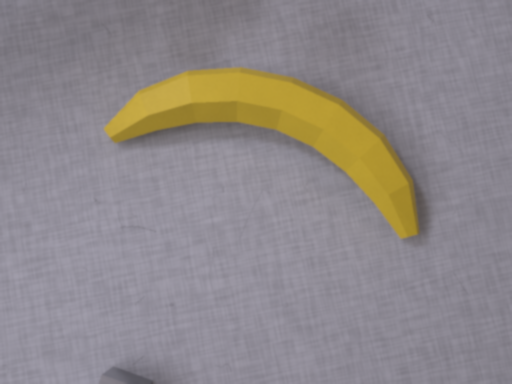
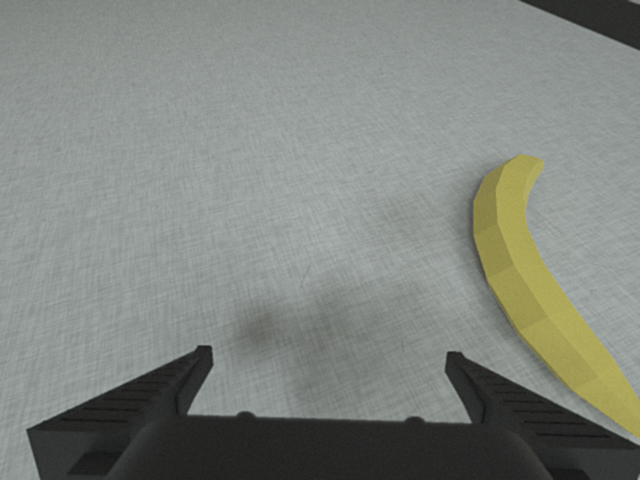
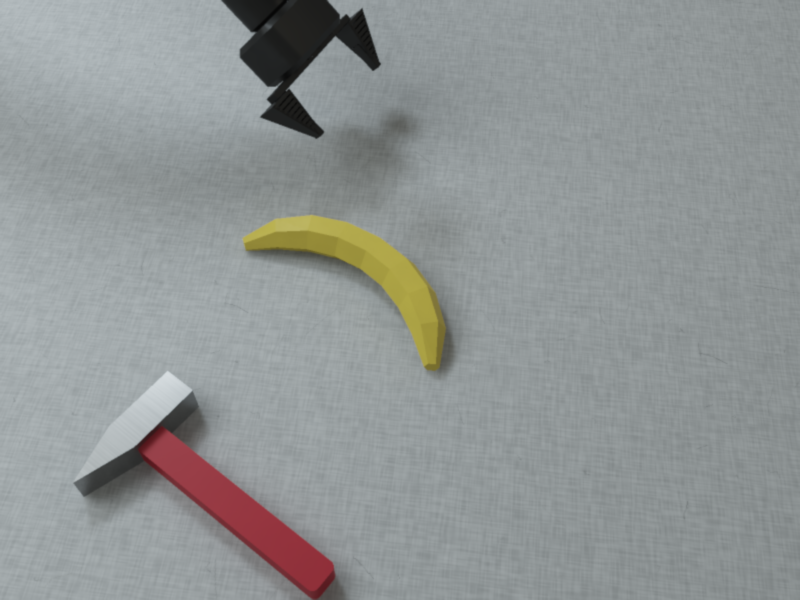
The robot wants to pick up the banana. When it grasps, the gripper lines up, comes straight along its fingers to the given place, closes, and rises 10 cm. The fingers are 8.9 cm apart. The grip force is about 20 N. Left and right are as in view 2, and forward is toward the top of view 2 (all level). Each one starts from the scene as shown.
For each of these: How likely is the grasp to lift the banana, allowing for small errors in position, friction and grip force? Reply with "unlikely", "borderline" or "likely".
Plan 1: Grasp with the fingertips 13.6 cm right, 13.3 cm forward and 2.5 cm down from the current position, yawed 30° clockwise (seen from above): borderline
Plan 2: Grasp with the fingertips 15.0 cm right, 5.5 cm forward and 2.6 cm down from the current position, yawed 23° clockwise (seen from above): unlikely
